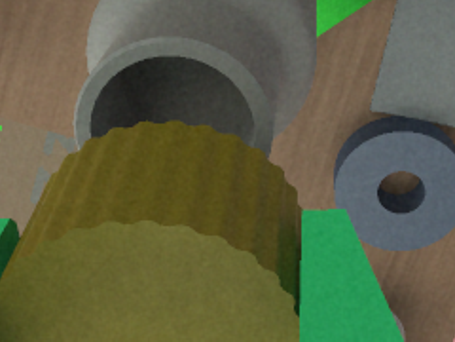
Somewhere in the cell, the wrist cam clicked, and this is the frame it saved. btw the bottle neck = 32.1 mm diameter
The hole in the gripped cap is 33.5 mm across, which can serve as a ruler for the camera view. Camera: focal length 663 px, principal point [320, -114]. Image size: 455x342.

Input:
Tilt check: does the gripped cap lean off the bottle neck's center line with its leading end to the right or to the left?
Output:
left
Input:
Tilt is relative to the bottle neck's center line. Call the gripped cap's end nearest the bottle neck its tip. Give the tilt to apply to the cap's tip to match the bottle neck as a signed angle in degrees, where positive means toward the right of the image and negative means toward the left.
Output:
+3°
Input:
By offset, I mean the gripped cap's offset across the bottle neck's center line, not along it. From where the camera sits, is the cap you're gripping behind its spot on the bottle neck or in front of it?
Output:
Behind
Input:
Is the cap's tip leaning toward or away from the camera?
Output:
It's leaning toward the camera.
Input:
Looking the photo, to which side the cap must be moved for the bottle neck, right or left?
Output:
Left
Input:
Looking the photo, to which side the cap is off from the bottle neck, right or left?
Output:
Right
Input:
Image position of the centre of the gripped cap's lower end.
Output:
[174, 227]
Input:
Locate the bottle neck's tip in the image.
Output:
[172, 132]
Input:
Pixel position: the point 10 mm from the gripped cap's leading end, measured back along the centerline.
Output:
[158, 292]
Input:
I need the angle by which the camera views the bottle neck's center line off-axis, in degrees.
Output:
34
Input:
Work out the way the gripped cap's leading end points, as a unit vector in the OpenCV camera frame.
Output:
[-0.01, -0.35, 0.94]
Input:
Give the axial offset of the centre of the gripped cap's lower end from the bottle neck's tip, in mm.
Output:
13.3
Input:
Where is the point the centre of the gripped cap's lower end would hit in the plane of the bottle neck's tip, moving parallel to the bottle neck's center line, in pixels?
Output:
[191, 169]
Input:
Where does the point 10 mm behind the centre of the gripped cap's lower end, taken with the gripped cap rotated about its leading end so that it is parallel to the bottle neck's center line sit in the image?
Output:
[157, 283]
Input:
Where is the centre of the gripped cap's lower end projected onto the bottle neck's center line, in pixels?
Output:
[152, 185]
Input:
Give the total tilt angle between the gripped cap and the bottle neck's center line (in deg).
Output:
9
